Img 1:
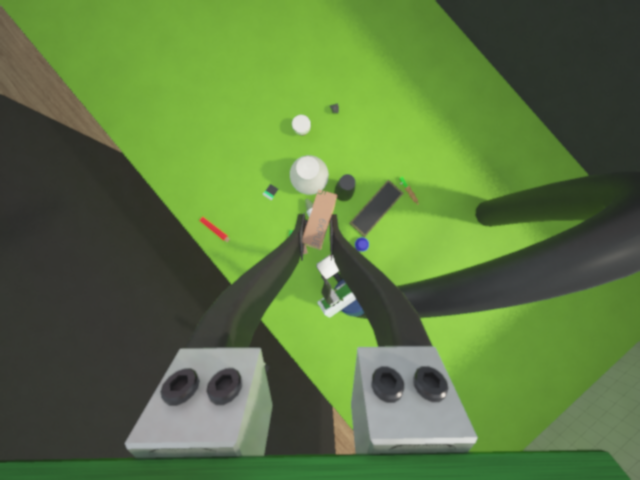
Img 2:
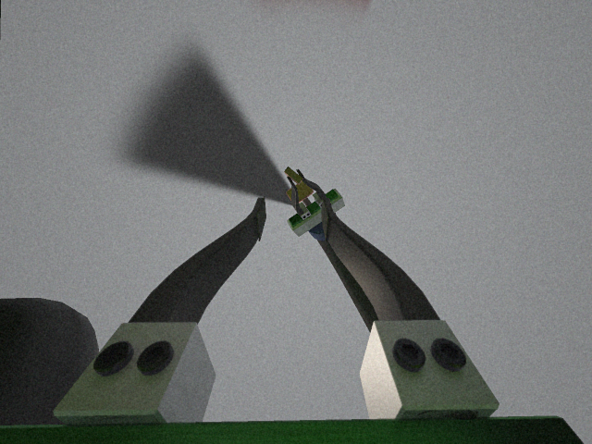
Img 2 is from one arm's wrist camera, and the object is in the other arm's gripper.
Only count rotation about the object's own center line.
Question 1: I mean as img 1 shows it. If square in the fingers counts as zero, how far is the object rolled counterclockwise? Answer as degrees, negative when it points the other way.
-17

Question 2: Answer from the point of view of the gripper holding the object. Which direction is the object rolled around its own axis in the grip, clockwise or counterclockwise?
Clockwise

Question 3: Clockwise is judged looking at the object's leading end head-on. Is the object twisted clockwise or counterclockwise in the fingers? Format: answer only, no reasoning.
Counterclockwise
